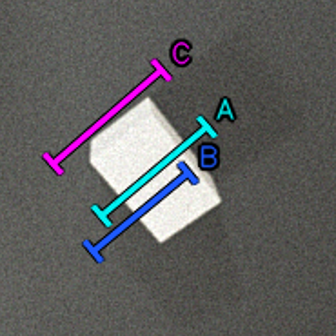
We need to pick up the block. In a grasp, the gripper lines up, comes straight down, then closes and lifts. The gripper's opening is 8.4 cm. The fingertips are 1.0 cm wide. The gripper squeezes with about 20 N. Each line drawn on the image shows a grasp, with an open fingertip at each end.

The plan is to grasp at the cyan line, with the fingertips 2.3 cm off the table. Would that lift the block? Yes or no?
Yes
